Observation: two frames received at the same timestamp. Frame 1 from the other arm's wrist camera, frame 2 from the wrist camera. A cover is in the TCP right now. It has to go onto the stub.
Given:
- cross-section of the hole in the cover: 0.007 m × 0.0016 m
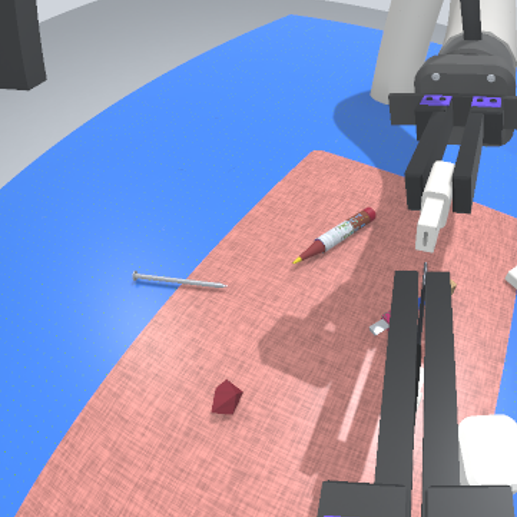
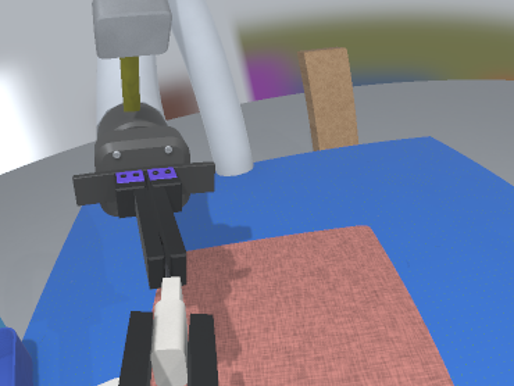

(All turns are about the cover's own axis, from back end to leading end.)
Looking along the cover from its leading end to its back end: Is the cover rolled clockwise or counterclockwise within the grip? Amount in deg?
Clockwise, 8°
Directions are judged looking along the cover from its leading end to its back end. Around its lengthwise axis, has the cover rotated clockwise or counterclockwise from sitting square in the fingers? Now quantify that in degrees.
Clockwise, 8°
